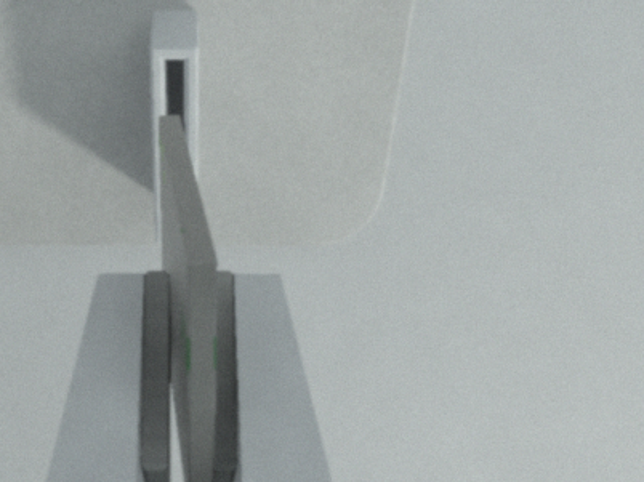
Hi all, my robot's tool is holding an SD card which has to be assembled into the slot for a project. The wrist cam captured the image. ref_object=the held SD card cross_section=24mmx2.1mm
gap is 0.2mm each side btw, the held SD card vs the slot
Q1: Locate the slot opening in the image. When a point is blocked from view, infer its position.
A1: [175, 153]
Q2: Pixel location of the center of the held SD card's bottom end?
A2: [170, 227]
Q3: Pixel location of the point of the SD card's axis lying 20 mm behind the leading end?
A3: [187, 323]
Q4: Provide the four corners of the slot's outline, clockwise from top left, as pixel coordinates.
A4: [164, 61], [184, 61], [184, 233], [167, 233]
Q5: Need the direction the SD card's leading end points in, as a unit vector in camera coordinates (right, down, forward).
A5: [-0.09, -0.57, 0.82]
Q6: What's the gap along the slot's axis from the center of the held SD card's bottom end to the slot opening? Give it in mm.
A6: 25.6 mm
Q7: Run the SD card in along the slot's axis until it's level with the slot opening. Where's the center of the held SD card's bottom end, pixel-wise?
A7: [173, 125]
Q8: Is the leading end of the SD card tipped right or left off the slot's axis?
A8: left
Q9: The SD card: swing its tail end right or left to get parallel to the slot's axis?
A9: left
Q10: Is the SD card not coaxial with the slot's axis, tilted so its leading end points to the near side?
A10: no
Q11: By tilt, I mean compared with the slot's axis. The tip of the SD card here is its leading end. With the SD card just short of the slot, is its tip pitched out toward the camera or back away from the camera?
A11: Back away from the camera
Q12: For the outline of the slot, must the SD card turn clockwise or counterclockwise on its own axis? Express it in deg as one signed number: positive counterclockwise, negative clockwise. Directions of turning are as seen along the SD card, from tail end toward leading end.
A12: 0
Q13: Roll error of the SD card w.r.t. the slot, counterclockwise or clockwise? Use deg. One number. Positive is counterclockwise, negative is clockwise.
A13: 0
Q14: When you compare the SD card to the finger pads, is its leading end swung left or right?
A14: left
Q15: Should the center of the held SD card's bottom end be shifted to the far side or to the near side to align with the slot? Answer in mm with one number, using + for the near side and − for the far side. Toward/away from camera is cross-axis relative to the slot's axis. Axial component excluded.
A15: -3.9
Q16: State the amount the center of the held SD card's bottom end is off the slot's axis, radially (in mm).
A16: 3.9 mm
